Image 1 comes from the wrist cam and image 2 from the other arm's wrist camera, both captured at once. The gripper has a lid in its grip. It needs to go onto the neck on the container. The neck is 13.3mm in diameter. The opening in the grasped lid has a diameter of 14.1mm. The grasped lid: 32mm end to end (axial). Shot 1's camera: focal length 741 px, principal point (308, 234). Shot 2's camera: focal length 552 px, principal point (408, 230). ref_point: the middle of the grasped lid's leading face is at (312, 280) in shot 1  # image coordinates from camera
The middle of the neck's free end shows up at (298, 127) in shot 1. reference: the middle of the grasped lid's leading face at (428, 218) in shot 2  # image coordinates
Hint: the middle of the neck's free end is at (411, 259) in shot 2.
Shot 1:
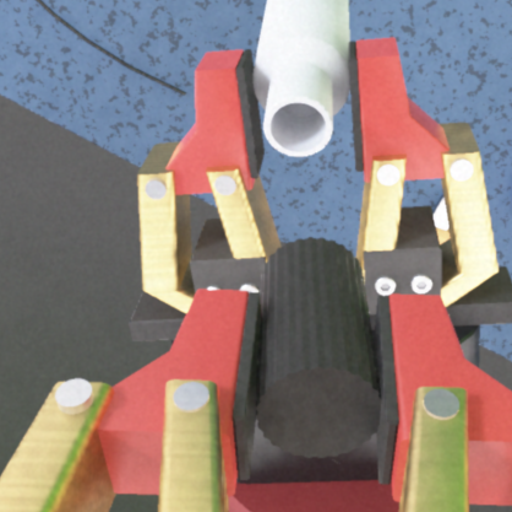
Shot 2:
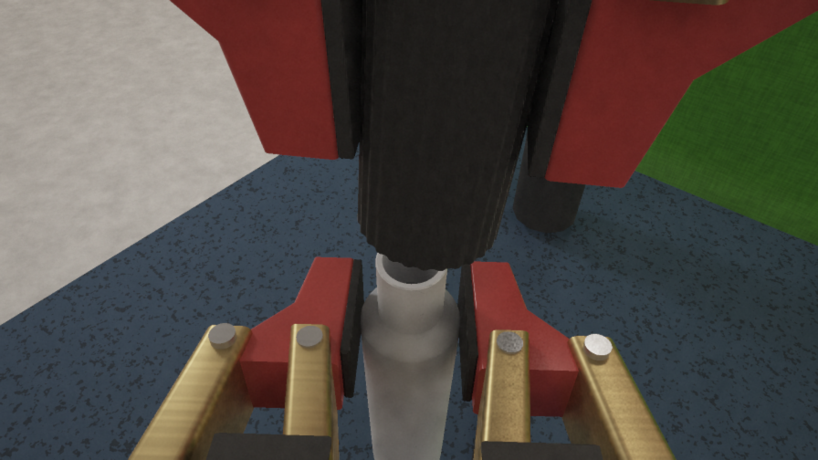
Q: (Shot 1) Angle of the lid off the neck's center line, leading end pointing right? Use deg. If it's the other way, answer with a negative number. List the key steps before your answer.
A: Leading end at (312, 280)
30 mm back along its center line: (319, 406)
If it were straight, that would be at (306, 418)
The difference has a component of 11.8 px right
At about 6.99 px/mm, that's 11.8 / 6.99 = 1.7 mm
Its rear end leans asin(1.7 / 30) = 3° that way, so its leading end points left
=> -3
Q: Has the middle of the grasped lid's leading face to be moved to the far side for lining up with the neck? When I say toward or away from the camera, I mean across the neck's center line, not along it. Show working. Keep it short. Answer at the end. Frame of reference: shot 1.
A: Shot 1: leading end at (312, 280), neck at (298, 127)
Shot 2: leading end at (428, 218), neck at (411, 259)
Let g be the gap along the axis, d the offset away from shot 1's camera, and s the offset to the right in shot 1
s ≈ 4.2 mm
In shot 1 it looks 26.1 mm out along the axis: 0.5 g + 0.87 d - 0.03 s = 26.1
In shot 2 it looks 5.4 mm out along the axis: 0.62 g - 0.77 d - 0.12 s = 5.4
Solving: g = 27.4 mm, d = 14.4 mm
=> No
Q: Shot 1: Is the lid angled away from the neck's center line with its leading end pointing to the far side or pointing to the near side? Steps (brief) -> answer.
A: If it were straight, the lid would be seen about 41° from end-on
It's seen about 37° from end-on
Its rear end leans 41 - 37 = 4° to the near side, so its leading end points to the far side
=> Far side
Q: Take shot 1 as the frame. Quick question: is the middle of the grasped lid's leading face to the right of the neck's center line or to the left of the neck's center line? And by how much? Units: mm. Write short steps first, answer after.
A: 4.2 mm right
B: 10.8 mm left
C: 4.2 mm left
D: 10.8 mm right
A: Leading end at (312, 280), neck at (298, 127)
Gap along the axis ≈ 27.5 mm
Pushed straight on, it lands at (315, 191)
Its miss has a component of 21.0 px right
Scale that way ≈ 5.02 px/mm
Offset = 21.0 / 5.02 = 4.2 mm
=> A
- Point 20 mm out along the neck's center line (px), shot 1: (293, 186)
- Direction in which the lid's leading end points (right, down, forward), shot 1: [-0.03, -0.55, 0.84]
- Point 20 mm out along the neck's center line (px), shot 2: (413, 180)
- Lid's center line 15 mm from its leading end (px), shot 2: (442, 118)
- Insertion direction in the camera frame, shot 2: [-0.01, 0.66, 0.75]
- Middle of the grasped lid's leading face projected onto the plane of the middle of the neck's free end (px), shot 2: (421, 331)
